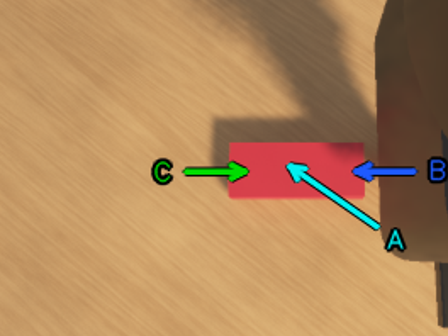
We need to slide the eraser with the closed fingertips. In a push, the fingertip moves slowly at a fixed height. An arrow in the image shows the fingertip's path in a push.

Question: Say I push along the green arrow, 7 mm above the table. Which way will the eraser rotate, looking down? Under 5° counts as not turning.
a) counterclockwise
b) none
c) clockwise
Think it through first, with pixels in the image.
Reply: The push goes from (186, 171) to (244, 171).
In the image, it goes mostly right.
The center of mass is at (297, 171).
The push's line passes through the center of mass.
Pushing right, through the center of mass, slides it with almost no turn.
Answer: b
